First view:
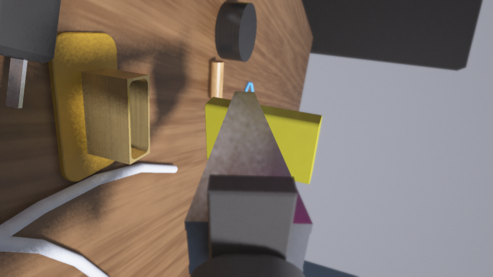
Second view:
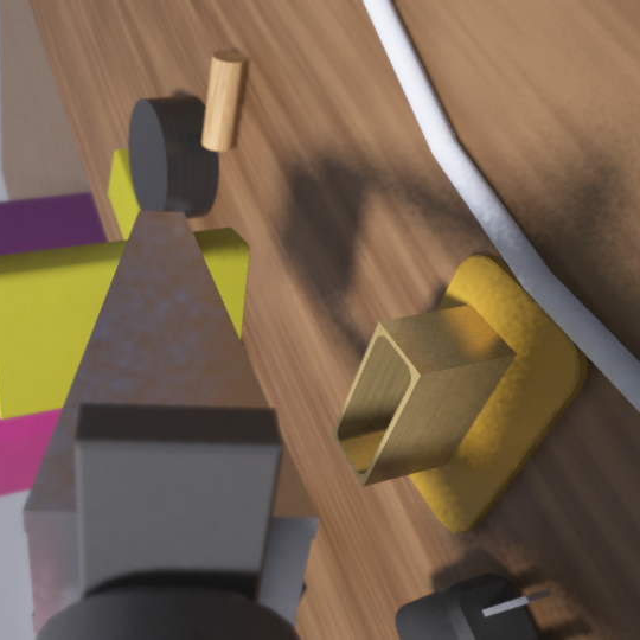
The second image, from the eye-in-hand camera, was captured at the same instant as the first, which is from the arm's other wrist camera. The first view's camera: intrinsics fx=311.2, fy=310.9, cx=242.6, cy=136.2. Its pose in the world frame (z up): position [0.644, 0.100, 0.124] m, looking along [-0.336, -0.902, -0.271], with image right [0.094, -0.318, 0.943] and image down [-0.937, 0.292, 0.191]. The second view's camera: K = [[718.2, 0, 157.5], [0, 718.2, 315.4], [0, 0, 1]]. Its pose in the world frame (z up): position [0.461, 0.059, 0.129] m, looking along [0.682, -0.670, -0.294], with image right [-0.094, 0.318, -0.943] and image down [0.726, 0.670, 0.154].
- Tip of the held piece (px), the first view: [210, 129]
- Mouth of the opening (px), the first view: [139, 119]
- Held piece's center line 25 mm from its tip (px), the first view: [250, 137]
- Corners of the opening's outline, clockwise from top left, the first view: [129, 81], [147, 77], [148, 151], [131, 161]
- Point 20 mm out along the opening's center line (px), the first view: [174, 126]
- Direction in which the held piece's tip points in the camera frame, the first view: [-0.95, -0.19, 0.26]
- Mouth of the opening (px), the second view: [370, 408]
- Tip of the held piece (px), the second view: [233, 303]
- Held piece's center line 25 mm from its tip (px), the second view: [141, 317]
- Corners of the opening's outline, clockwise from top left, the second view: [380, 329], [414, 374], [362, 479], [334, 435]
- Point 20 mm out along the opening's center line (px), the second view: [299, 424]
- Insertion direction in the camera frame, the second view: [0.94, -0.15, 0.29]
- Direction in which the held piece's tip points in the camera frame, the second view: [0.95, -0.15, 0.29]
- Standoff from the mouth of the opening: 24.9 mm
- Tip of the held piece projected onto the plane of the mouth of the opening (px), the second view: [317, 289]
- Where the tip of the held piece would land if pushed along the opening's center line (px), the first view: [173, 122]

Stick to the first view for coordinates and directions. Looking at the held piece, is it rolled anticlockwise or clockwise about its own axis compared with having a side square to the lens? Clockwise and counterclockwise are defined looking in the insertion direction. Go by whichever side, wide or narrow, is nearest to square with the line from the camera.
Anticlockwise

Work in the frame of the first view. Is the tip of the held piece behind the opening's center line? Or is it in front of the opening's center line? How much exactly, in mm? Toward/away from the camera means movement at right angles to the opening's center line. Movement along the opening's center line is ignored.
35.2 mm behind

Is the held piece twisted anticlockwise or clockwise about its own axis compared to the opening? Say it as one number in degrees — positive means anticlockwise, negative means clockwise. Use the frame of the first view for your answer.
12

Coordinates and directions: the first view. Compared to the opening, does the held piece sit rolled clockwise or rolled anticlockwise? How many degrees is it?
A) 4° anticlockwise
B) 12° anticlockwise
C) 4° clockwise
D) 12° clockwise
B
